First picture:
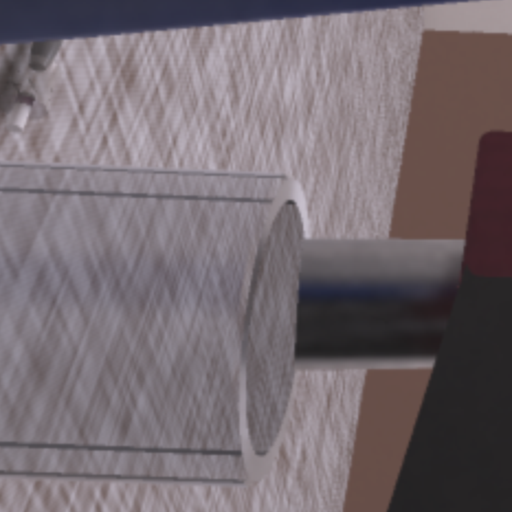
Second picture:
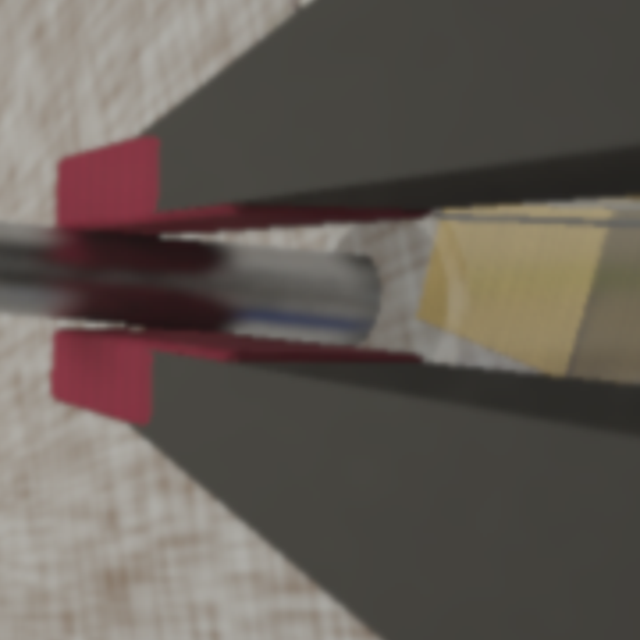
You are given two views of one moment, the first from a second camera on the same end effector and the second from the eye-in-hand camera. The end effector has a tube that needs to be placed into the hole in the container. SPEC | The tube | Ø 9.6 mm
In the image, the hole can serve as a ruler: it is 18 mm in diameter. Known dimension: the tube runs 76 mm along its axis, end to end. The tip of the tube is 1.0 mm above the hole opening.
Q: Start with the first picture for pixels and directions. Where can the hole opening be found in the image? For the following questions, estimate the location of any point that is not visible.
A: (278, 323)

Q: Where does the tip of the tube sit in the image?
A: (299, 303)

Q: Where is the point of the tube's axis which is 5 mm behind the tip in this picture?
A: (365, 302)

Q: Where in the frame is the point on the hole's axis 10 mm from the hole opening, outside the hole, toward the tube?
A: (413, 329)

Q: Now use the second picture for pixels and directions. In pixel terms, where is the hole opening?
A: (379, 300)

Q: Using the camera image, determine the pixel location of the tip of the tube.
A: (354, 300)

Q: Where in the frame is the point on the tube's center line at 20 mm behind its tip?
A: (162, 282)

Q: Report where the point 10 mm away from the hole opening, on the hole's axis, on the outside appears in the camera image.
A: (289, 299)

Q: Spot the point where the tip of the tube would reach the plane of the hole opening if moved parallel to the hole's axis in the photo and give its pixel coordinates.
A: (363, 300)

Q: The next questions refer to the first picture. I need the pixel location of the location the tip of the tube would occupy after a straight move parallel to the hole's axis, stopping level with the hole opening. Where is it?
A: (286, 302)

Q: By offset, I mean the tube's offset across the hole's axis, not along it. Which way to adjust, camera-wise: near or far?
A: Near.

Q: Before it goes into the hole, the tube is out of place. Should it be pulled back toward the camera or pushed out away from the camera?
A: Pulled back

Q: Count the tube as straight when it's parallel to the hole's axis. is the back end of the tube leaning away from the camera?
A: yes

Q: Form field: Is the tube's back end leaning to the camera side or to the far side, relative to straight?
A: The back end leans 9.6° to the far side.

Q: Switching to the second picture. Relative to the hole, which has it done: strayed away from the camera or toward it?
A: away

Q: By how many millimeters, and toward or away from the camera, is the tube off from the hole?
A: 2.4 mm away from the camera.
